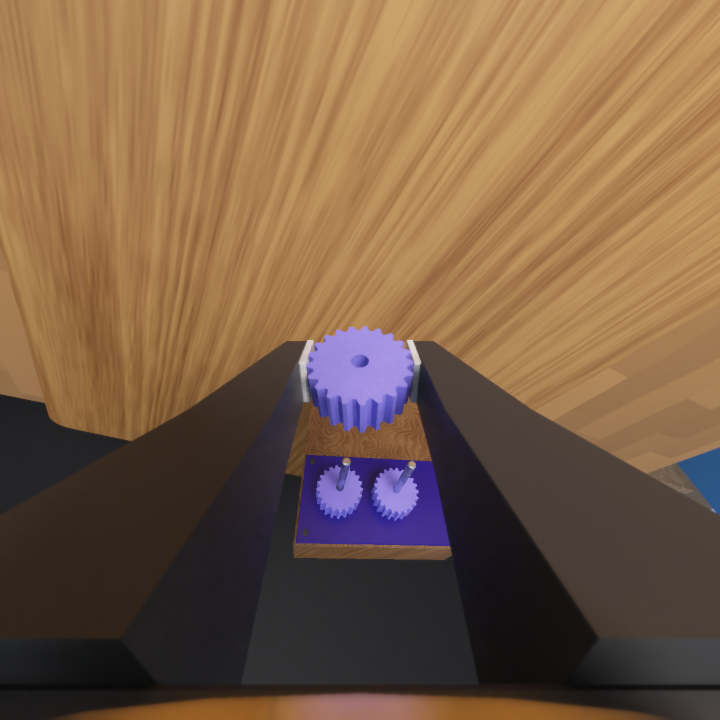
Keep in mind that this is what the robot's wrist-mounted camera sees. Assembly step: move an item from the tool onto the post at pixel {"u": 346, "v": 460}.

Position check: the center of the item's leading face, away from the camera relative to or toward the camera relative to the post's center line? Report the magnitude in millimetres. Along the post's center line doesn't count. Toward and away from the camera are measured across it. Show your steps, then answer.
Leading end at [360, 389], post at [346, 460]
Gap along the axis ≈ 88.3 mm
Pushed straight on, it lands at [336, 490]
Its miss has a component of 31.8 px toward the camera
Scale that way ≈ 1.77 px/mm
Offset = 31.8 / 1.77 = 18.0 mm
Answer: 18.0 mm toward
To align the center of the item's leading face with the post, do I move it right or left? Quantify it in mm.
1.7 mm right
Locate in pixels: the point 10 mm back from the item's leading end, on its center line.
[360, 368]
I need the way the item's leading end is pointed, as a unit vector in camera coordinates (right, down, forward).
[0.00, 0.69, 0.72]
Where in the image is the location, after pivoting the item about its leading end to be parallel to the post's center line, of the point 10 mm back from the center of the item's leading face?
[364, 368]
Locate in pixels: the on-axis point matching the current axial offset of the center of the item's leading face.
[373, 353]
